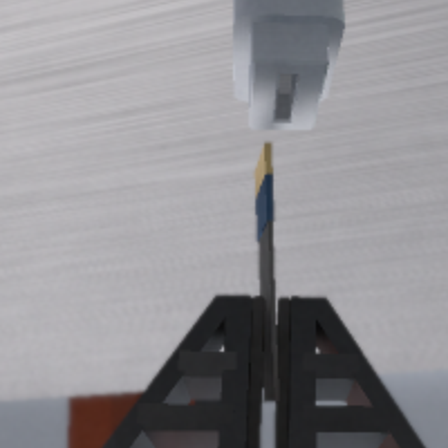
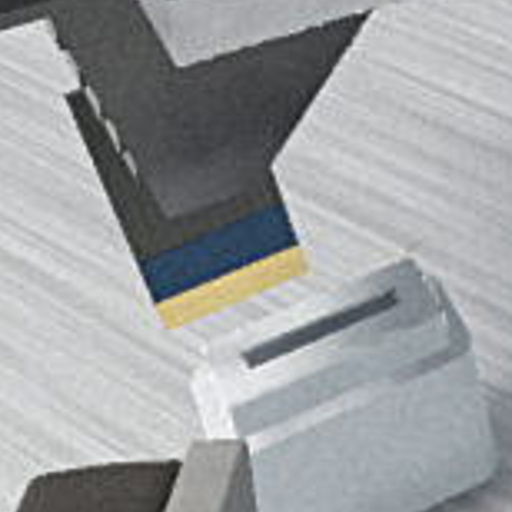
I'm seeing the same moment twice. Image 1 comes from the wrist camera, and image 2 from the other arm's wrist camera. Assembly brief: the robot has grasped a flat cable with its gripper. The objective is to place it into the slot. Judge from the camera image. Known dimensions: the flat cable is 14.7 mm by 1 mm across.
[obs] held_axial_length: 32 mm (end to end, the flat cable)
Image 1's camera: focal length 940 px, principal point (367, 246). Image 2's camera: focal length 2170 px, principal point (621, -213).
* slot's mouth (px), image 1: (285, 100)
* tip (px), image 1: (262, 157)
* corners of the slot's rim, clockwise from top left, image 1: (280, 74), (297, 75), (290, 122), (274, 121)
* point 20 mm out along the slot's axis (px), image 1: (288, 252)
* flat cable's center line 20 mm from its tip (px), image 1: (267, 307)
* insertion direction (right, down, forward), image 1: [-0.04, -0.97, 0.22]
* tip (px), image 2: (236, 298)
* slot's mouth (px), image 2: (322, 327)
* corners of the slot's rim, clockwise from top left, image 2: (242, 353), (392, 288), (400, 301), (249, 367)
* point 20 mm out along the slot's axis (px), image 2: (282, 182)
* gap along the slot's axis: 5.5 mm
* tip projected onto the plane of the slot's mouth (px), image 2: (248, 336)
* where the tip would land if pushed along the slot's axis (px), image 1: (262, 118)
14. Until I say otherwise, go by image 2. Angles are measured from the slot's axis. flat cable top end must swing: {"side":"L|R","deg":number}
{"side":"R","deg":3.1}
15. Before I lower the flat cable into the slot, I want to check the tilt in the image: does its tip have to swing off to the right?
No
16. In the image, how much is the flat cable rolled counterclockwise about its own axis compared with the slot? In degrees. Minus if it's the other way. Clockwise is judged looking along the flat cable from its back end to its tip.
-3.5
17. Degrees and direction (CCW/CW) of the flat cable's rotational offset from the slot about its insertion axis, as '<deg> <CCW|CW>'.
3.5 CW
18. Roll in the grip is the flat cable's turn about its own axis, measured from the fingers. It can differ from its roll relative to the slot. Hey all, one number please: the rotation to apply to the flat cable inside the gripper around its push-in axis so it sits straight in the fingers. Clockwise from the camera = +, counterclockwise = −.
-5.5°
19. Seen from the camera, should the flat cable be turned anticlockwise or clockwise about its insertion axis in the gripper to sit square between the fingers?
Anticlockwise
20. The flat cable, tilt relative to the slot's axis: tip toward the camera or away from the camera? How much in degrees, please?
away, 1.5 degrees
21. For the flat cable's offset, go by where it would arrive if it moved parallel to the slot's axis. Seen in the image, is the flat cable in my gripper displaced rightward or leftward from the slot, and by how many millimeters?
Leftward, 7.1 mm
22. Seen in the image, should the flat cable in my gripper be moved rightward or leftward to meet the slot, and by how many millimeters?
Rightward, 7.1 mm
